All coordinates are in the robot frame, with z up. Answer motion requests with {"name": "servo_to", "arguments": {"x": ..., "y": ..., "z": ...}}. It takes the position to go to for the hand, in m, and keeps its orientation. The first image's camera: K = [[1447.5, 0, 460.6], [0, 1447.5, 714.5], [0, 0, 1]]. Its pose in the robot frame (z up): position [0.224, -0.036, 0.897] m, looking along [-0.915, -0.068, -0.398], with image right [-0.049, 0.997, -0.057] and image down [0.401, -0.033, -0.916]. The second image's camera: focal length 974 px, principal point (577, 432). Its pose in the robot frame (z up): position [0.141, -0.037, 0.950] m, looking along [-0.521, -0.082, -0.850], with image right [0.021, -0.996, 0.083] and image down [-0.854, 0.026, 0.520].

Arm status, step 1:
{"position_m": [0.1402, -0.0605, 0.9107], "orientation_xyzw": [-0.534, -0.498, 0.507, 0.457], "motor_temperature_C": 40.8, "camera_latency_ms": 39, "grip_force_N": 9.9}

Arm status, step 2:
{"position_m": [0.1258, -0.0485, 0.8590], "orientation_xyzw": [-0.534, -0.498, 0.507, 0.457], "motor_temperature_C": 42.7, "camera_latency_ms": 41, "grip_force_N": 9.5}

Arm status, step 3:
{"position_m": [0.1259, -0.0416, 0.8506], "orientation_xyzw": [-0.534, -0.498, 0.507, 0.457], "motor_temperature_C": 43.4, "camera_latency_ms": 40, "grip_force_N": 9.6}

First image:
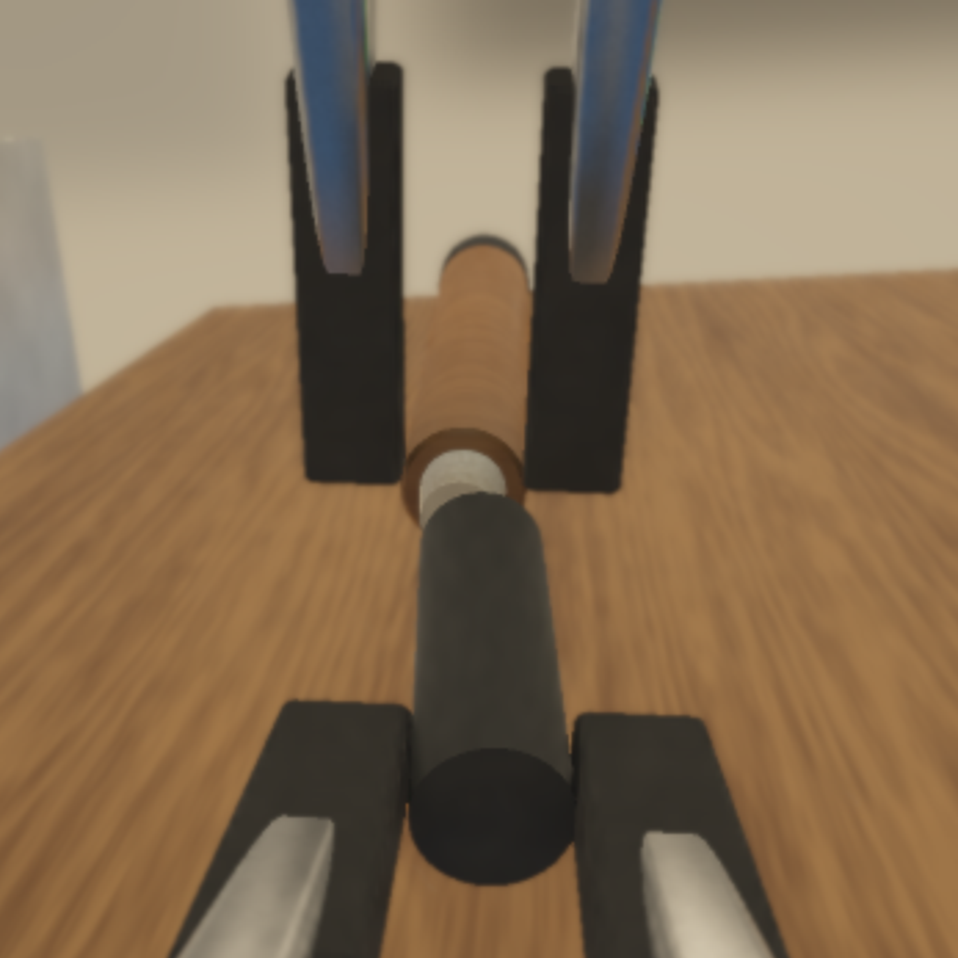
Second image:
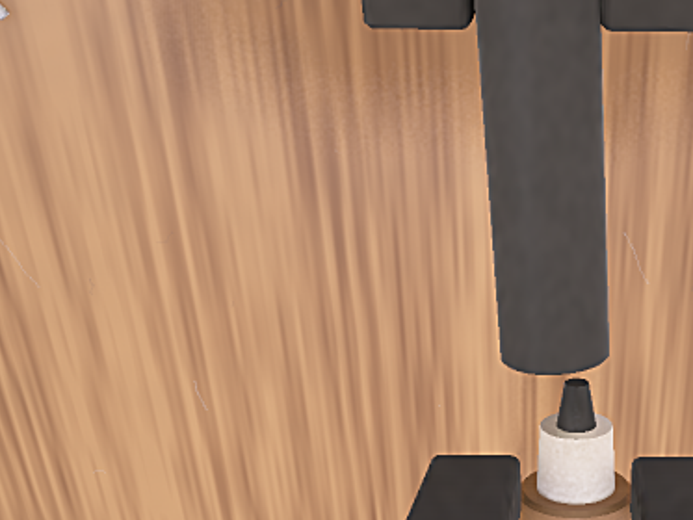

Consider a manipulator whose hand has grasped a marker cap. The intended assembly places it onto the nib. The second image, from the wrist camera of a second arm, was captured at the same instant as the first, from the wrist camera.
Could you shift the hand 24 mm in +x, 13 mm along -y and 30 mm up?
{"name": "servo_to", "arguments": {"x": 0.1499, "y": -0.0546, "z": 0.8806}}

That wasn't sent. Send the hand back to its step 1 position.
{"name": "servo_to", "arguments": {"x": 0.1402, "y": -0.0605, "z": 0.9107}}
